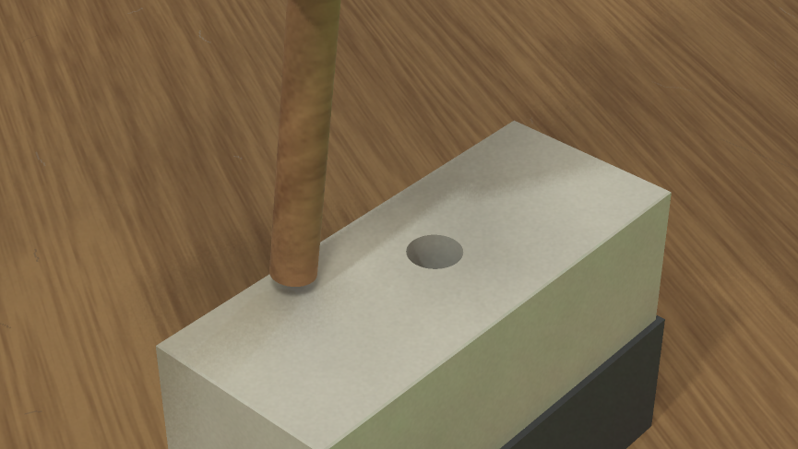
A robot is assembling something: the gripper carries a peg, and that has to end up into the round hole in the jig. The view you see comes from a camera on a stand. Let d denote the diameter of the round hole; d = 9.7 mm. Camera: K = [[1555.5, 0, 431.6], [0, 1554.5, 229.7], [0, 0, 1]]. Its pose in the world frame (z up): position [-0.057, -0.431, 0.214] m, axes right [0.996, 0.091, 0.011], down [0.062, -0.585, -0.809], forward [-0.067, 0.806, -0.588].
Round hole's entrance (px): (434, 251)
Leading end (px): (293, 272)
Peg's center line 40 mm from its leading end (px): (310, 52)
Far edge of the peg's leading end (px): (293, 259)
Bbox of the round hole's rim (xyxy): [406, 234, 463, 269]
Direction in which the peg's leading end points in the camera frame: [-0.11, 0.83, 0.55]
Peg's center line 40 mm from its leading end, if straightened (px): (282, 57)
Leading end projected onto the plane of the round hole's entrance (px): (294, 285)
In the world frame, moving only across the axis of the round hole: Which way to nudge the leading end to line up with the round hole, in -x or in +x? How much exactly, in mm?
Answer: +x, 22.0 mm
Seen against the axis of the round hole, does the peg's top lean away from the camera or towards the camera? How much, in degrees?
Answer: Away, 2°
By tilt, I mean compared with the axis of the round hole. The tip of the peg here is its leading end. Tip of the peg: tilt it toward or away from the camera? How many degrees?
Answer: Away, 2°
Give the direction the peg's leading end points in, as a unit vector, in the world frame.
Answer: [-0.09, -0.06, -0.99]
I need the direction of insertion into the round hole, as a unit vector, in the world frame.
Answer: [0.00, 0.00, -1.00]
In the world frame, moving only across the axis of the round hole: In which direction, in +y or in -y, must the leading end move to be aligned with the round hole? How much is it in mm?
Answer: +y, 11.7 mm
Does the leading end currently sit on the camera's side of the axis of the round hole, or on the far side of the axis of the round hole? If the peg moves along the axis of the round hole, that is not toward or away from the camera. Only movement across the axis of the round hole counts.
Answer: Camera's side
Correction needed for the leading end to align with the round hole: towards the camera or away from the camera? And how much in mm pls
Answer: Away, 8.6 mm
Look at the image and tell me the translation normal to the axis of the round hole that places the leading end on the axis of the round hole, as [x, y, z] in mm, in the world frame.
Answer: [22.0, 11.7, 0.0]
